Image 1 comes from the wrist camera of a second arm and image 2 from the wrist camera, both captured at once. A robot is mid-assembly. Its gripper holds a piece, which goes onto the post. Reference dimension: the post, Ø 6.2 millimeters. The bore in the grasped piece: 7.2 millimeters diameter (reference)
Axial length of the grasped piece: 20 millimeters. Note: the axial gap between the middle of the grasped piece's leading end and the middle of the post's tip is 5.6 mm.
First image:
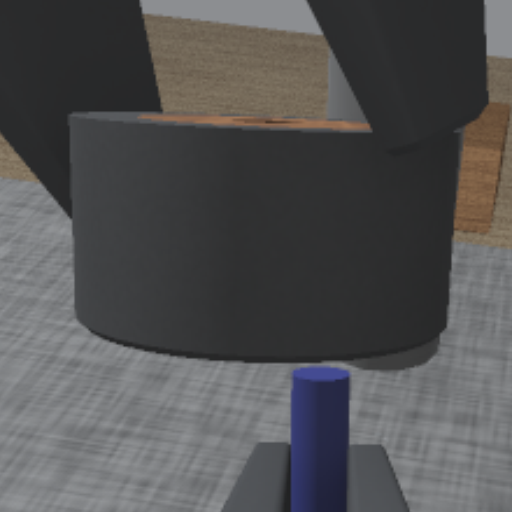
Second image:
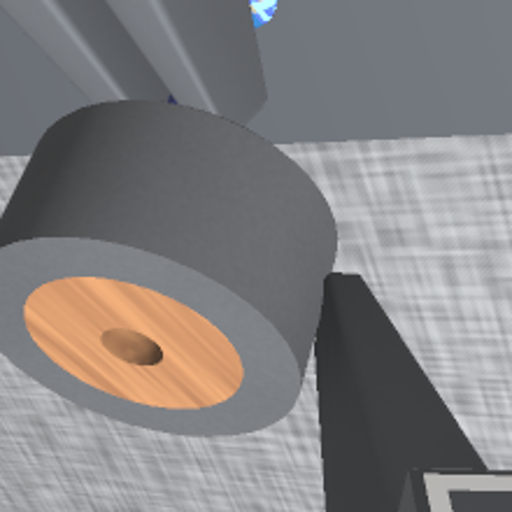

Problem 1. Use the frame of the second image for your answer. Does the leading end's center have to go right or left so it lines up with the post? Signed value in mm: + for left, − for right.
3.7

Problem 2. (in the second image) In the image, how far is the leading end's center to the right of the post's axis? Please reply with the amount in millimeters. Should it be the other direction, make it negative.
3.7

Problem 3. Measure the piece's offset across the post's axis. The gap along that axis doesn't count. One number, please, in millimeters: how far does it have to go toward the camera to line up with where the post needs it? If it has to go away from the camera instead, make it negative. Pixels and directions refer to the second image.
-4.7 mm

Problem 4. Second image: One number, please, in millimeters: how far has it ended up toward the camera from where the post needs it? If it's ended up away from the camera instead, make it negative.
+4.7 mm

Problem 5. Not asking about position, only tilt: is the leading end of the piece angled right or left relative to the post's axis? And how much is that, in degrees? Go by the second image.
1.3° right

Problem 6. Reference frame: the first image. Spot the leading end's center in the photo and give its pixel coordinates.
(263, 320)

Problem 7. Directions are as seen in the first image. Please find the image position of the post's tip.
(320, 373)

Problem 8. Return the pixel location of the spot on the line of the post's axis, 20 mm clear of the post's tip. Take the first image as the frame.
(324, 179)

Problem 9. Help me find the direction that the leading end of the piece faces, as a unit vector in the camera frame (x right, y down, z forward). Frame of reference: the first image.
[-0.04, 0.96, 0.29]

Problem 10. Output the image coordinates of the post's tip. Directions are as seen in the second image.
(159, 188)

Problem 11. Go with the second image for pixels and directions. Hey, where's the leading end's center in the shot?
(183, 210)

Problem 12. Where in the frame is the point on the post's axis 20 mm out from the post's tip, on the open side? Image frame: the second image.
(112, 317)

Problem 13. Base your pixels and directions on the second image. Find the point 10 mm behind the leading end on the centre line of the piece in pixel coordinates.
(158, 276)

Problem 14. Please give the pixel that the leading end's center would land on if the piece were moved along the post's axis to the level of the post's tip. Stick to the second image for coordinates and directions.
(195, 176)

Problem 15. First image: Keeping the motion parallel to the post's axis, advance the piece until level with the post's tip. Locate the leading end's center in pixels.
(263, 372)

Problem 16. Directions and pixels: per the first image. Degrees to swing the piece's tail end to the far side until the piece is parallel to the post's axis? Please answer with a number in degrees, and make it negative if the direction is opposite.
0.9
